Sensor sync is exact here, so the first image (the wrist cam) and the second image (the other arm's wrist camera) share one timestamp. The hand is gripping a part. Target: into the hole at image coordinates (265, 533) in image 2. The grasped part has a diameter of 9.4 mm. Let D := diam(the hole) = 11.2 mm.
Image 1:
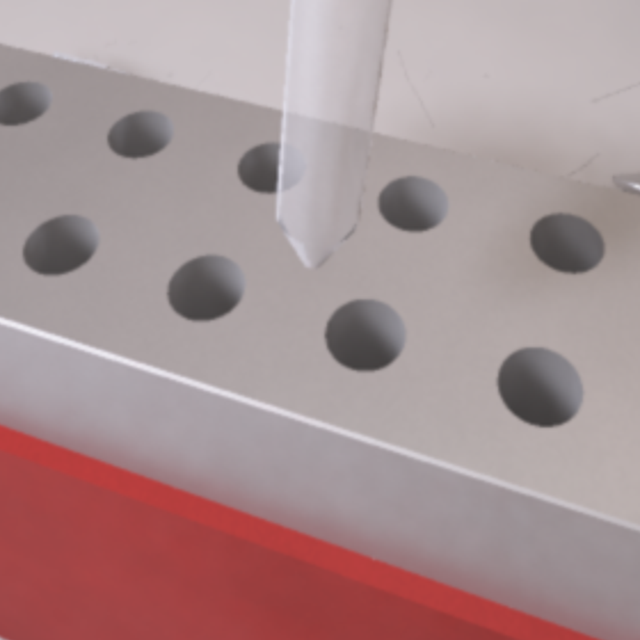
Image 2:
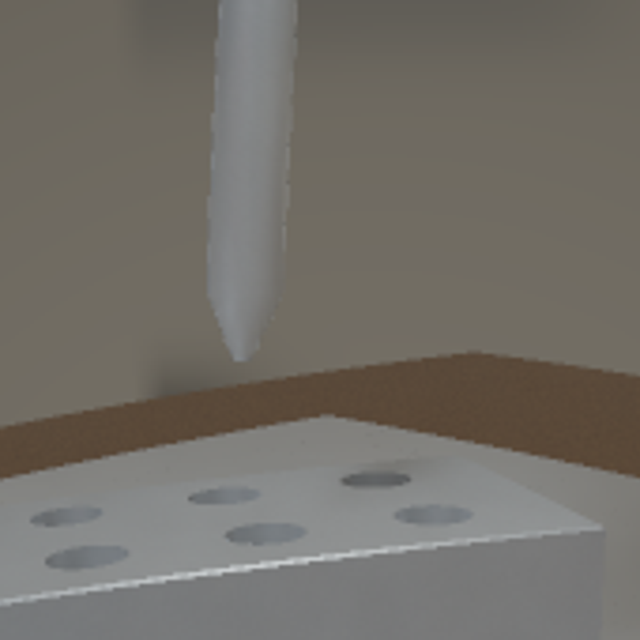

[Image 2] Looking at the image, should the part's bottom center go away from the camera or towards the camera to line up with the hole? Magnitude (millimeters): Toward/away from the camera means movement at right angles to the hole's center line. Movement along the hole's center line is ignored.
Away, 8.7 mm

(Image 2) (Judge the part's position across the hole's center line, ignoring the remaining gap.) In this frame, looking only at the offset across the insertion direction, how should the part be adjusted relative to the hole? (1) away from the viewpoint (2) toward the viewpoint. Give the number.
1

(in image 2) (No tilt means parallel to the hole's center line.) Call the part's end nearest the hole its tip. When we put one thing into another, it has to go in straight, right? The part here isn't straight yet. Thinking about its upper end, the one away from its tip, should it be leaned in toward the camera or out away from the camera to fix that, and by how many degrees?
In toward the camera, 4 degrees.

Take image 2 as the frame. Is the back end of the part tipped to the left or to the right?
right

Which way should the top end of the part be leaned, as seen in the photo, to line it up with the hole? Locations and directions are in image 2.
Left
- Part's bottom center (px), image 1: (313, 260)
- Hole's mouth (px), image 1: (365, 334)
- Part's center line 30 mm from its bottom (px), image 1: (334, 65)
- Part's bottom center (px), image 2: (242, 360)
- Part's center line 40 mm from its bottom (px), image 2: (256, 40)
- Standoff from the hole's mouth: 24.7 mm
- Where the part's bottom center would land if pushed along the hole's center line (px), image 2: (252, 552)
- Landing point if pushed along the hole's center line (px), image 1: (319, 377)
